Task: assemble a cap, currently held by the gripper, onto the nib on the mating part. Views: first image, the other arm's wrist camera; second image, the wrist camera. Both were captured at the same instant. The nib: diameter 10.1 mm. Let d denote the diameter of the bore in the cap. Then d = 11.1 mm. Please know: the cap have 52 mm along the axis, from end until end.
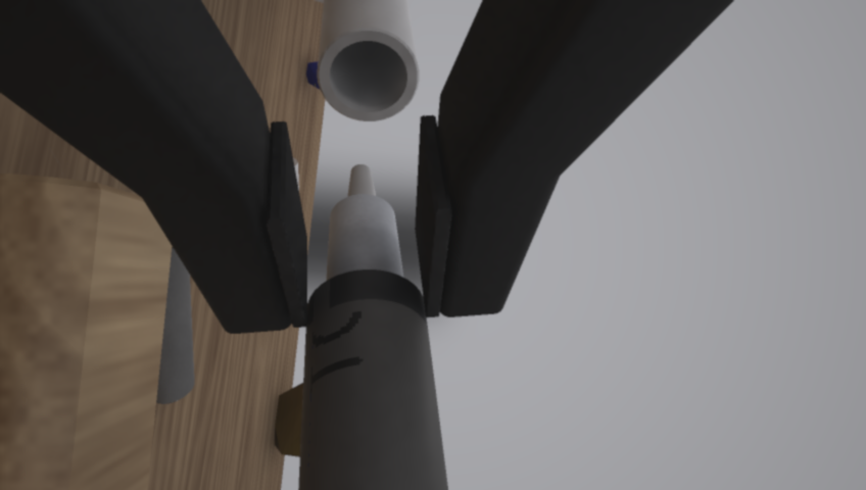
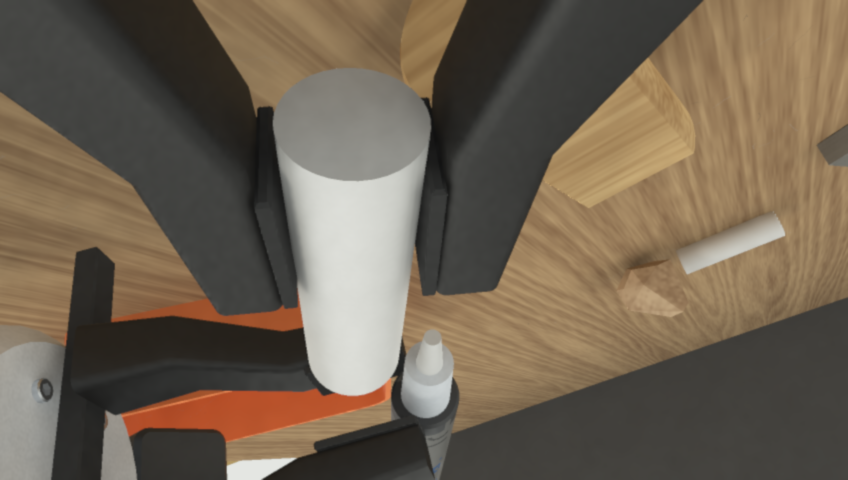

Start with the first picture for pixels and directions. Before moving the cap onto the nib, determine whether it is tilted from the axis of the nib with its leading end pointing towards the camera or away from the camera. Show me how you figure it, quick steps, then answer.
Leading end at (368, 78)
20 mm back along its center line: (366, 21)
If it were straight, that would be at (364, 16)
The difference has a component of 5.3 px away from the camera
At about 5.85 px/mm, that's 5.3 / 5.85 = 0.9 mm
Its tail end leans asin(0.9 / 20) = 3° that way, so its leading end points towards the camera
=> Towards
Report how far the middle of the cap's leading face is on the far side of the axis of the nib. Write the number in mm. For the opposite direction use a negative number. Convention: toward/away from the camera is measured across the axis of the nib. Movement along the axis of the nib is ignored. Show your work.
The first picture: leading end at (368, 78), nib at (360, 172)
The second picture: leading end at (354, 352), nib at (432, 337)
Let g be the gap along the axis, d the offset away from the first picture's camera, and s the offset to the right in the first picture
s ≈ 1.9 mm
In the first picture it looks 13.3 mm out along the axis: 0.61 g - 0.79 d + 0.01 s = 13.3
In the second picture it looks -12.3 mm across the axis (right is positive): 0.94 d + 0.34 s = -12.3
Solving: g = 3.9 mm, d = -13.8 mm
=> -13.8
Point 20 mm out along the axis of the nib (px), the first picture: (357, 102)
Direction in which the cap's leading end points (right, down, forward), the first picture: [0.09, 0.66, -0.74]
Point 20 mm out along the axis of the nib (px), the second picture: (440, 277)
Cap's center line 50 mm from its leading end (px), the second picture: (353, 137)
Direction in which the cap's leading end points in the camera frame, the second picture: [-0.09, 0.56, 0.82]
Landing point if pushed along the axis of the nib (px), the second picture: (355, 362)
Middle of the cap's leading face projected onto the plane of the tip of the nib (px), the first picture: (369, 92)
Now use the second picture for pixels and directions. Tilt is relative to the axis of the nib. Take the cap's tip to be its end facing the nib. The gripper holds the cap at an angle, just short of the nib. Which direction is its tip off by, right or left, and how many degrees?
Left, 3 degrees
